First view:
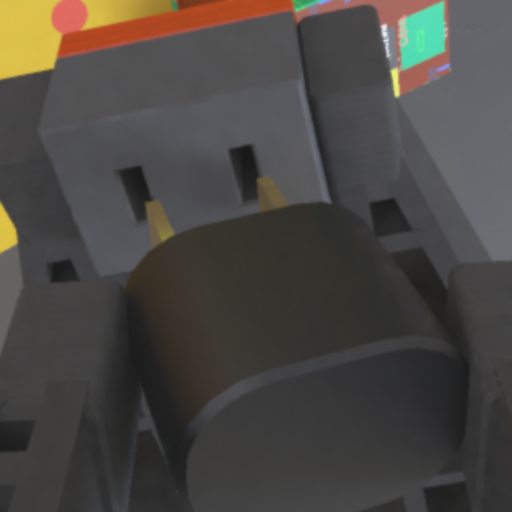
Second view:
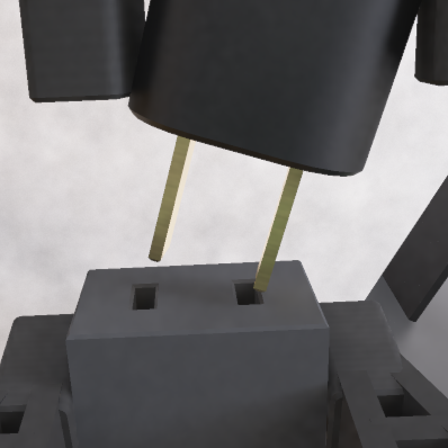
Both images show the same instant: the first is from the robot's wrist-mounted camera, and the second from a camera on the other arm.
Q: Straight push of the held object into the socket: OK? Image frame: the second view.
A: No. Tilt the held object's back end 17° left, pivoting on its tip. Turn it 9° counterclockwise, as seen from its back end. Shift the held object 2 mm left and 1 mm to the far side. Then slide it straight in.
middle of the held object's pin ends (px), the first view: (210, 211)
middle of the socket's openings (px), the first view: (192, 186)
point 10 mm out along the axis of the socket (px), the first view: (190, 239)
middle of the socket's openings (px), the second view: (195, 293)
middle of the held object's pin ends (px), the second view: (209, 268)
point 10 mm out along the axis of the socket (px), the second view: (191, 215)
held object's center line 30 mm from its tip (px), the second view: (281, 7)
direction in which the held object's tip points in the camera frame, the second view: [-0.24, 0.89, 0.38]
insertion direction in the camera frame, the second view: [0.05, 0.92, 0.40]
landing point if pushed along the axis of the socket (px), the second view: (210, 297)
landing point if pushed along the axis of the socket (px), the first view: (210, 192)
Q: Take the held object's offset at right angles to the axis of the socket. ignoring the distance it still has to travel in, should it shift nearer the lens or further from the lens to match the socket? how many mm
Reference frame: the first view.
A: nearer the lens, 1 mm
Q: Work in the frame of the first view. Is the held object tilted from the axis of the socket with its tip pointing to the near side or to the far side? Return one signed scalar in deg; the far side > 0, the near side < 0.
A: 5
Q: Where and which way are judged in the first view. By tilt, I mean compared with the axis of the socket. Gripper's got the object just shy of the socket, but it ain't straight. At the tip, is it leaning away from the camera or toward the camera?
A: Away
